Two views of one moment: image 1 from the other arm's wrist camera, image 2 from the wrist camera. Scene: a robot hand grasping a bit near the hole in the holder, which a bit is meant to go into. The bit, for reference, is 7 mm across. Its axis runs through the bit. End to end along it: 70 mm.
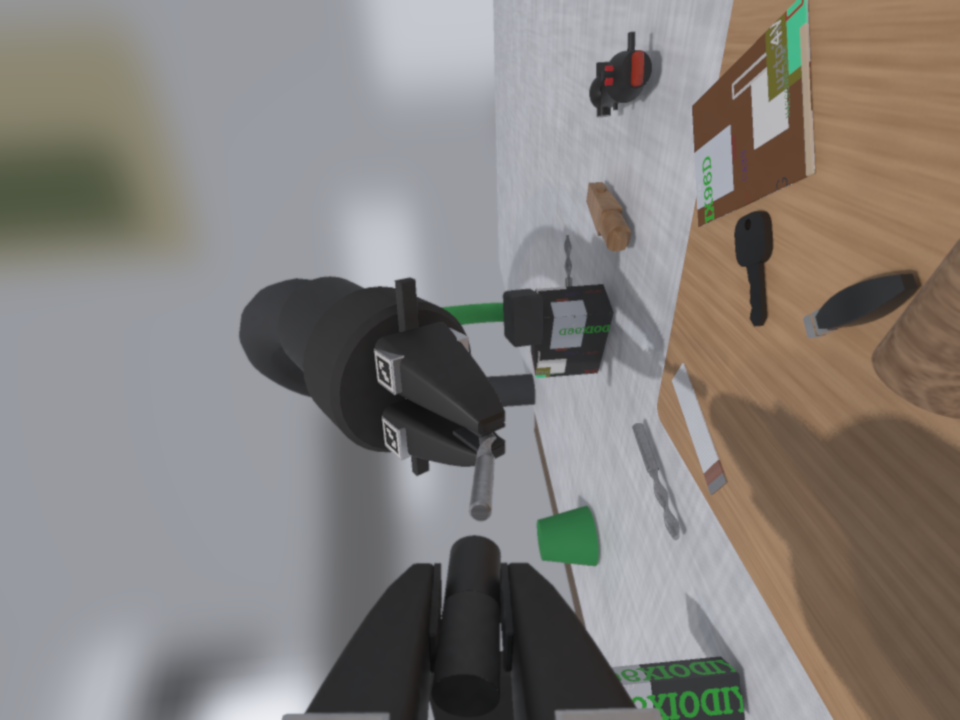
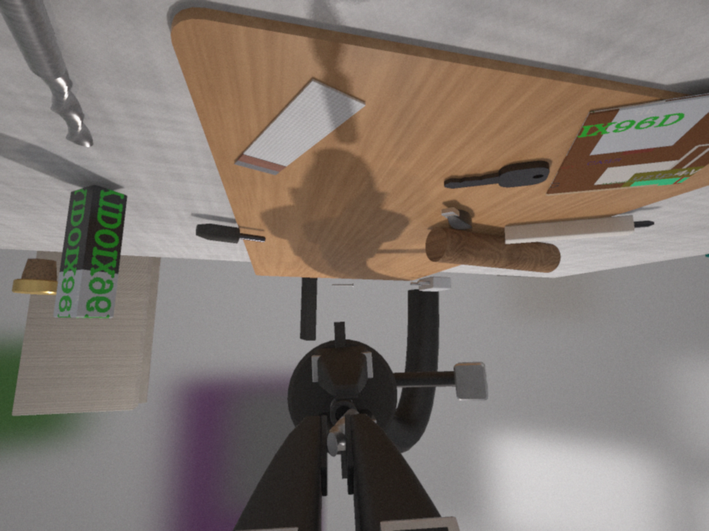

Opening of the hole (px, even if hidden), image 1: (475, 553)
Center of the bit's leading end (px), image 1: (480, 512)
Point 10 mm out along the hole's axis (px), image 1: (477, 528)
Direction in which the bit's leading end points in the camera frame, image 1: [-0.06, 0.28, -0.96]
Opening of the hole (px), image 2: (343, 415)
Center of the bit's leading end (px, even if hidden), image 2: (352, 416)
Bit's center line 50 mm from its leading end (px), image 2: (340, 433)
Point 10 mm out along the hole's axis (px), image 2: (344, 417)
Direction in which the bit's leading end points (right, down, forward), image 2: [0.08, 0.27, 0.96]
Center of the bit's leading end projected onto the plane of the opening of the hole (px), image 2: (351, 413)
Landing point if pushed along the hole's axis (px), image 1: (477, 543)
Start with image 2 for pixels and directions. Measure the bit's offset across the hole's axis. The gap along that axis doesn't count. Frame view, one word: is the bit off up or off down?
up
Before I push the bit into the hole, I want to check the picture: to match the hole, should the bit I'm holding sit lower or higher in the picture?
lower
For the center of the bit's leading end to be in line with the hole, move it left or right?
Left
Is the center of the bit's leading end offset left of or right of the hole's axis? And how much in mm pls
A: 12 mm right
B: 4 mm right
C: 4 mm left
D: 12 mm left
B
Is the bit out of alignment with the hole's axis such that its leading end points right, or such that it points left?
Right
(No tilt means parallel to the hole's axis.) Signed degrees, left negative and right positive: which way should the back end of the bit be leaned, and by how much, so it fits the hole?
+8°
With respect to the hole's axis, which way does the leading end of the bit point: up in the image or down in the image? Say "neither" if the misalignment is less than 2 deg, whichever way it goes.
neither
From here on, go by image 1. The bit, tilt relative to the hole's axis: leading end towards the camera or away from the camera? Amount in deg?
Towards, 8 deg
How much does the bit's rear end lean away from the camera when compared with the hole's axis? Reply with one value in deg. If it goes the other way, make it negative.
+8
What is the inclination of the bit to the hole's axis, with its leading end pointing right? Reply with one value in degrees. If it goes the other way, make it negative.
-1
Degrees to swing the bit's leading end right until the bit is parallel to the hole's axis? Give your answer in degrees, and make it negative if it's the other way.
+1
